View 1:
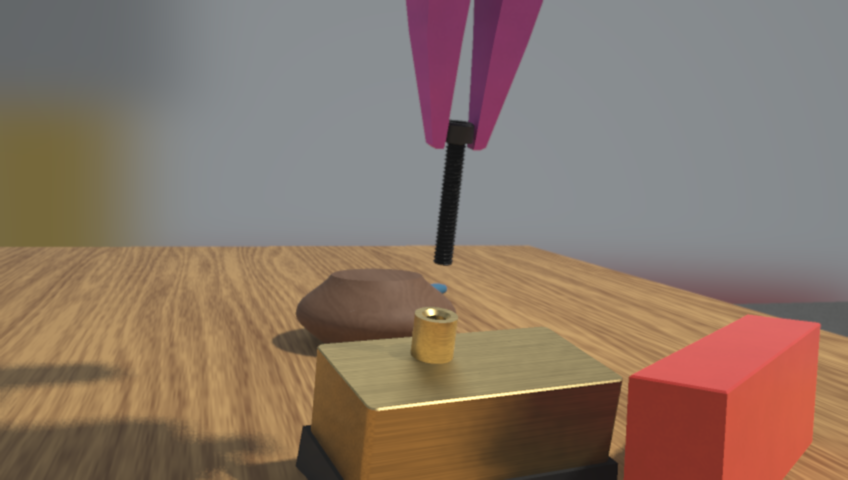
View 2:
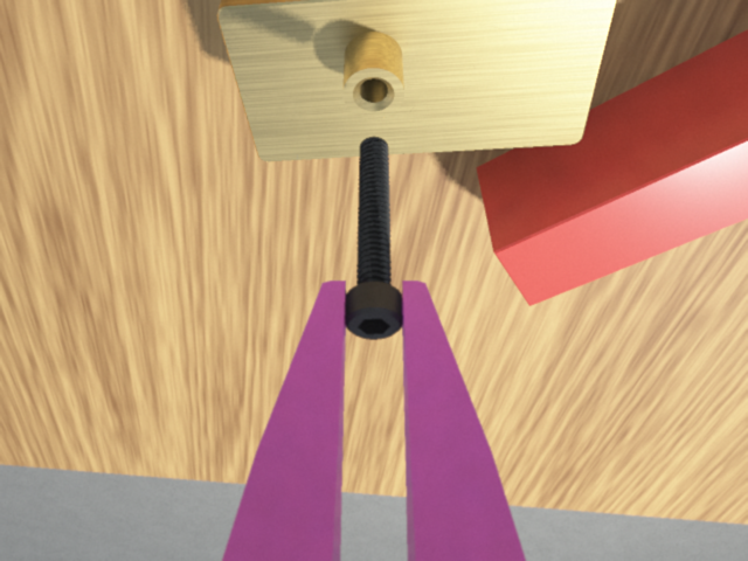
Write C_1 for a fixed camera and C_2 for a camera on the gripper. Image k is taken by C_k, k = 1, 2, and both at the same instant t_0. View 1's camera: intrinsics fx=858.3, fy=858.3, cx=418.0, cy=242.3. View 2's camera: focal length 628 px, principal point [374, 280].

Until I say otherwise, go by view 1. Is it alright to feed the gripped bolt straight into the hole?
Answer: Yes. It's lined up and straight, so slide it straight in.
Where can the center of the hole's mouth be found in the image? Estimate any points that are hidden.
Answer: [436, 314]
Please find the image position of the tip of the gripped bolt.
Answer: [442, 263]
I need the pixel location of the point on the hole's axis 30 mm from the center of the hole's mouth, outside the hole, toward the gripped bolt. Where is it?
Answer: [447, 219]
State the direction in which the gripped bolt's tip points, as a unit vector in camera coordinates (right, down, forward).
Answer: [-0.10, 0.96, 0.27]
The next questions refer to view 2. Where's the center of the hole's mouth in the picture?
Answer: [373, 94]
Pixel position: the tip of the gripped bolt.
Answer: [374, 146]
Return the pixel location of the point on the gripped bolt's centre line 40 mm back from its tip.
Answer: [374, 315]
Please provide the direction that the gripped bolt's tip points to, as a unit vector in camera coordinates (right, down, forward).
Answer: [0.00, -0.80, 0.60]
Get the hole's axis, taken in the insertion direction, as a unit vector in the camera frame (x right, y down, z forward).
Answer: [0.00, -0.80, 0.59]
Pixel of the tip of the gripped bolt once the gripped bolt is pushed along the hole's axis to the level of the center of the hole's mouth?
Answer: [373, 94]
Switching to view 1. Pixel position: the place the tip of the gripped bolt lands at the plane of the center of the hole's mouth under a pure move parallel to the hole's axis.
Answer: [436, 314]
